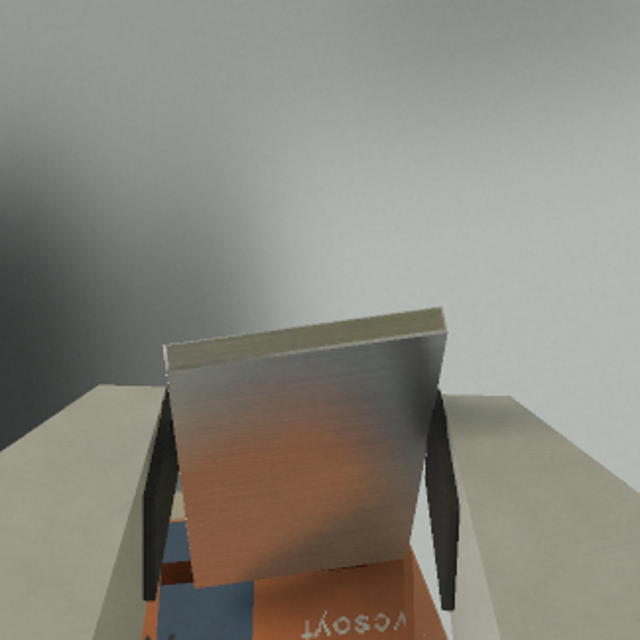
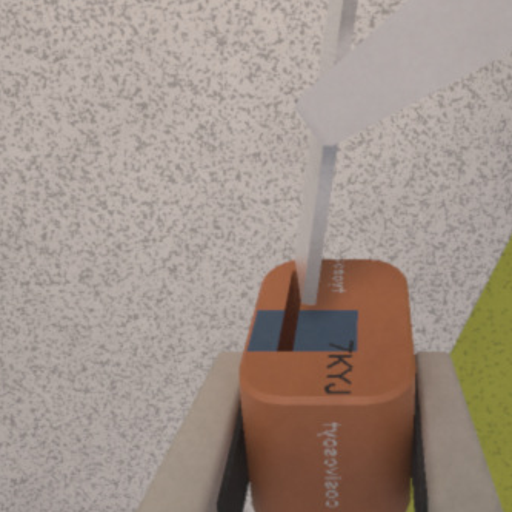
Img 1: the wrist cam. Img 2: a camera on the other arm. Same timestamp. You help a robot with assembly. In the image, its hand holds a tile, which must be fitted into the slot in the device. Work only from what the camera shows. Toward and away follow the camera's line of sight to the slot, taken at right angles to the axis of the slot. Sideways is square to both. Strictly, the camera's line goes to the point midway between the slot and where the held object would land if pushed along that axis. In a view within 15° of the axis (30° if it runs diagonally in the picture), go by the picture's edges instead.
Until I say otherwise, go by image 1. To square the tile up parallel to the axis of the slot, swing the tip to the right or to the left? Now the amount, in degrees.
9° right
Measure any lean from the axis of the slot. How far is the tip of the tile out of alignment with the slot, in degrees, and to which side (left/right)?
9 degrees, left
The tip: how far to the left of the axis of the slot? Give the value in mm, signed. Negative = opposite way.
-3
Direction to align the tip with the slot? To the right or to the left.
left
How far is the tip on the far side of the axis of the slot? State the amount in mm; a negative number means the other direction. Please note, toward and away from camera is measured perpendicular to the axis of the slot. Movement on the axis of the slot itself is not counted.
-3
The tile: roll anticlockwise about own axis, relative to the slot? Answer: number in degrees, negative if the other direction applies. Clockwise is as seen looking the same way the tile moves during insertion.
9
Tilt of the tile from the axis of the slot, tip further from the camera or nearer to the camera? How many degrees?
14° further
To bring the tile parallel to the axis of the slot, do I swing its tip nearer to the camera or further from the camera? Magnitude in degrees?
14° nearer
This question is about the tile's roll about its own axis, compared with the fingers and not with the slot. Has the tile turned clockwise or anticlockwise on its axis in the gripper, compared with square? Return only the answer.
anticlockwise
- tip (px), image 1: (299, 563)
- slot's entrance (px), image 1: (262, 564)
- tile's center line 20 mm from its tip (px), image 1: (301, 486)
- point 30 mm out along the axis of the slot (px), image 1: (174, 403)
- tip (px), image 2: (303, 279)
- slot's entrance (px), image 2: (292, 307)
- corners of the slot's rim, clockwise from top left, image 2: (292, 270), (305, 270), (293, 351), (276, 351)
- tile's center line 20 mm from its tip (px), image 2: (319, 166)
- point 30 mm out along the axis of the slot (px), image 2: (283, 143)
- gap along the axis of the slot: 2 mm
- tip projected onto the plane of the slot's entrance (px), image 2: (304, 291)
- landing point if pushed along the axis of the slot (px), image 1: (305, 575)
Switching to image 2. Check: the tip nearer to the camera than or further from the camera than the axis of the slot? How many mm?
4 mm further
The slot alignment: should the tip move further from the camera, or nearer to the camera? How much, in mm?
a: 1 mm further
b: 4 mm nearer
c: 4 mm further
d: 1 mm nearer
b
